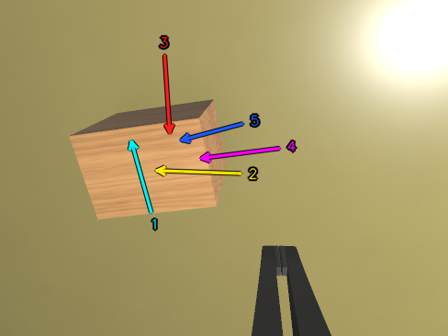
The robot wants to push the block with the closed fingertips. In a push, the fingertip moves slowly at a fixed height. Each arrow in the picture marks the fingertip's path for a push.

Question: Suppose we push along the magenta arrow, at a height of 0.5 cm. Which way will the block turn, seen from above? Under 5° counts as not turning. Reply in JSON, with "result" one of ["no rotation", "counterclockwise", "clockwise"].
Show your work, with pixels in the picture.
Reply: The push goes from (279, 148) to (201, 158).
In the picture, it goes mostly left.
The center of mass is at (161, 154). Projected to the push's height, it's at (171, 142).
The push's line passes below the center of mass.
Pushing left, below the center of mass, turns it clockwise.
Answer: {"result": "clockwise"}
